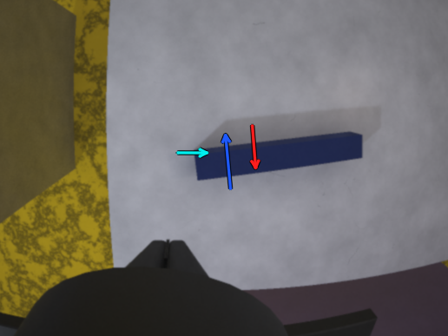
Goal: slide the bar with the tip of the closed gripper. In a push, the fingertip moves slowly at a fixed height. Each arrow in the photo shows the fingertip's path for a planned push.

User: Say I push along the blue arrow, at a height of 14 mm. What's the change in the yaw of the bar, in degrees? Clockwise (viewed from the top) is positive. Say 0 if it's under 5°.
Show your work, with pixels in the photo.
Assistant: The push goes from (230, 188) to (225, 134).
In the photo, it goes mostly up.
The center of mass is at (282, 154).
The push's line passes left of the center of mass.
Pushing up, left of the center of mass, turns it clockwise.
Answer: 25
